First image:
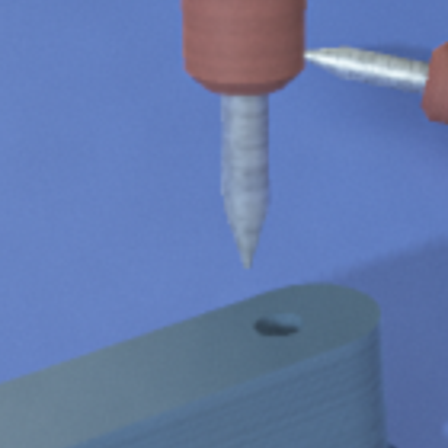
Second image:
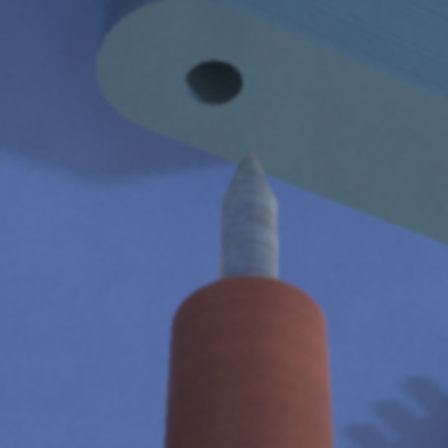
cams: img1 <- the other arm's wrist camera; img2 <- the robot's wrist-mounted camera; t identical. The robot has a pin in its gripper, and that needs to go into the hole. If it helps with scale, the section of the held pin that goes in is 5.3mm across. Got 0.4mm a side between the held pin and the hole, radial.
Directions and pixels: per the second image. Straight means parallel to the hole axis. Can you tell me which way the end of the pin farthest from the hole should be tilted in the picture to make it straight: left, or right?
Right
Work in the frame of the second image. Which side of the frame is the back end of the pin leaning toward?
Left
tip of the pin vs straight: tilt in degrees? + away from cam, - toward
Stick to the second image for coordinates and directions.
+4°
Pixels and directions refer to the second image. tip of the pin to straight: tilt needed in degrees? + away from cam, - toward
-4°
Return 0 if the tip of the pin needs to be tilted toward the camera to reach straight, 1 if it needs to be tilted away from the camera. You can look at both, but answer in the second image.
0
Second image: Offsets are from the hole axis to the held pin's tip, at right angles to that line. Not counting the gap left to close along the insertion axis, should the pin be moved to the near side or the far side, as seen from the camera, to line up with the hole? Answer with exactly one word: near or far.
near
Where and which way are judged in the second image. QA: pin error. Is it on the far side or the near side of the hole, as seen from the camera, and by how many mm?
Far side, 1.9 mm
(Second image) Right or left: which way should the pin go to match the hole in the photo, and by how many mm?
Left, 3.1 mm
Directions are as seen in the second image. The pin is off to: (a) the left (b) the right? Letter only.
b
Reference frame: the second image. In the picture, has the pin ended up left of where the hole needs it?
No
